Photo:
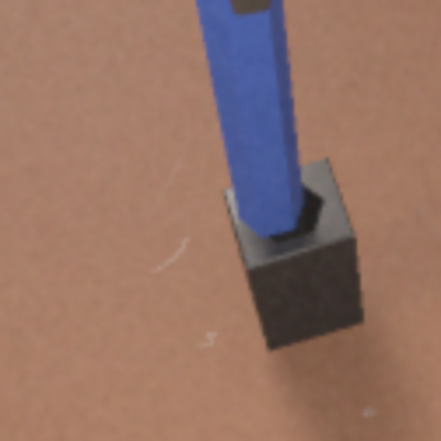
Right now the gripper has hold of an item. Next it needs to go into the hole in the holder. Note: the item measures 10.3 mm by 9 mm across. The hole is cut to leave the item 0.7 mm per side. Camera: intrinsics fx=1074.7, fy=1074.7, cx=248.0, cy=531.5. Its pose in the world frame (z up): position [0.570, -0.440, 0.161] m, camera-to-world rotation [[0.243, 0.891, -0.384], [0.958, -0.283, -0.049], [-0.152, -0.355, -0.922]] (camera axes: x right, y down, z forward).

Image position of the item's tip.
[271, 209]

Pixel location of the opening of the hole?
[287, 211]

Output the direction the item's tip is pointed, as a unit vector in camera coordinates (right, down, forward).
[0.11, 0.33, 0.94]

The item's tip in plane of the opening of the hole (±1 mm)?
Yes

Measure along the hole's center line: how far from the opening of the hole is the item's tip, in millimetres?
0 mm

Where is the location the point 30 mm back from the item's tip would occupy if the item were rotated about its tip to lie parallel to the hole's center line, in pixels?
[240, 61]

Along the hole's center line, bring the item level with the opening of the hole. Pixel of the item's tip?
[271, 211]

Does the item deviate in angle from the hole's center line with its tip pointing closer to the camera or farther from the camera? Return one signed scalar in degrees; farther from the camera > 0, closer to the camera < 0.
2

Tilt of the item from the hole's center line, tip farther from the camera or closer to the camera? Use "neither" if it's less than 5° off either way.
neither

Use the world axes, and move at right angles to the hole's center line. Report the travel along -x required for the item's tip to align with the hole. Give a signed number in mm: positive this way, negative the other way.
-1

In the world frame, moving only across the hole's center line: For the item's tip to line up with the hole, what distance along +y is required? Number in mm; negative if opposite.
2

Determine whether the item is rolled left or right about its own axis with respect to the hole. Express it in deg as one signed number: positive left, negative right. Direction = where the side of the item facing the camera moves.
1

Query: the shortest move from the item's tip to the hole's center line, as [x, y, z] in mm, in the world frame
[0.9, 2.3, 0.0]

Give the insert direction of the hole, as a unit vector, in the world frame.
[0.00, 0.00, -1.00]

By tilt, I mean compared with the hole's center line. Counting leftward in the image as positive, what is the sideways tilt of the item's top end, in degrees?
-2°

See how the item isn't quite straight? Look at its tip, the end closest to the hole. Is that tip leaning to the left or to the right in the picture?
Left
